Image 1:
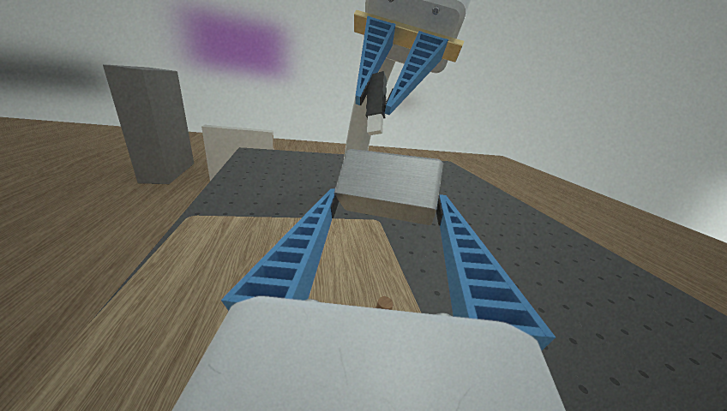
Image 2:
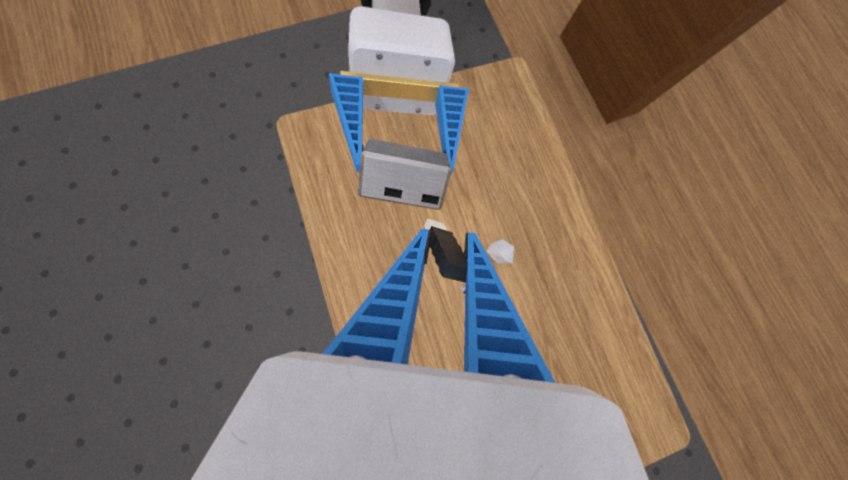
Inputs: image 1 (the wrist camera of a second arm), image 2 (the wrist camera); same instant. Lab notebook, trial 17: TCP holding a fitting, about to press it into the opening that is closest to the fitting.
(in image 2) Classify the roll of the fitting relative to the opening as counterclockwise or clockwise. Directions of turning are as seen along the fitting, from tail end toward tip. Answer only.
clockwise
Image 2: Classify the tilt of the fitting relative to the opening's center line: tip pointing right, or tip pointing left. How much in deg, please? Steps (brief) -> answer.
Tip at (433, 224)
30 mm back along its center line: (448, 253)
If it were straight, that would be at (436, 258)
The difference has a component of 11.8 px right
At about 2.19 px/mm, that's 11.8 / 2.19 = 5.4 mm
Its tail end leans asin(5.4 / 30) = 10° that way, so its tip points left
=> 10° left
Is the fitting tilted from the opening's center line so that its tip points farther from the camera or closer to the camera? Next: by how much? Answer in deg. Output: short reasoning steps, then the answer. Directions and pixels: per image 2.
Tip at (433, 224)
30 mm back along its center line: (448, 253)
If it were straight, that would be at (436, 258)
The difference has a component of 3.0 px closer to the camera
At about 1.74 px/mm, that's 3.0 / 1.74 = 1.7 mm
Its tail end leans asin(1.7 / 30) = 3° that way, so its tip points farther from the camera
=> 3° farther
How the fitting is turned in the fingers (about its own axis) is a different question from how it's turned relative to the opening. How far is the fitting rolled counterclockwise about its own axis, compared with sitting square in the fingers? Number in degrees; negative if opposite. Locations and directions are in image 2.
-22
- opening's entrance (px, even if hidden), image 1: (367, 166)
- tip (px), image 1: (374, 132)
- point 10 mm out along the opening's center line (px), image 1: (370, 153)
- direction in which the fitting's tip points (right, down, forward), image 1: [-0.06, 0.97, -0.24]
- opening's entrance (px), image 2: (430, 199)
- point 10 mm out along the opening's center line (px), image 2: (430, 206)
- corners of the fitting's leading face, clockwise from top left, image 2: (427, 218), (442, 223), (439, 230), (424, 225)
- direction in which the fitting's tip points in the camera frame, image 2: [-0.19, -0.49, 0.85]
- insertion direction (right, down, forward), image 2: [-0.02, -0.56, 0.83]
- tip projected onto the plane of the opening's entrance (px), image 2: (431, 202)
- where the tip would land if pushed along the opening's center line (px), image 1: (365, 167)
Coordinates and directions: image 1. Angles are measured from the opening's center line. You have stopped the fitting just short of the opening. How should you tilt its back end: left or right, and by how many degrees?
Right, 10°
